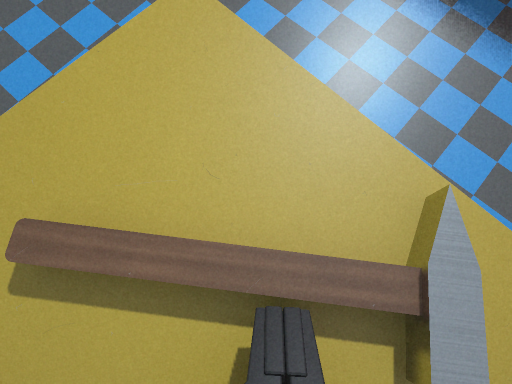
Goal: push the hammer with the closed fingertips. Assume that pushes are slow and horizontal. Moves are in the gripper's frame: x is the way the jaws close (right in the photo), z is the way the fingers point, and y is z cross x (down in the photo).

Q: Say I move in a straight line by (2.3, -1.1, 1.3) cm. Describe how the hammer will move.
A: It slides, and turns clockwise by about 15° (seen from above).
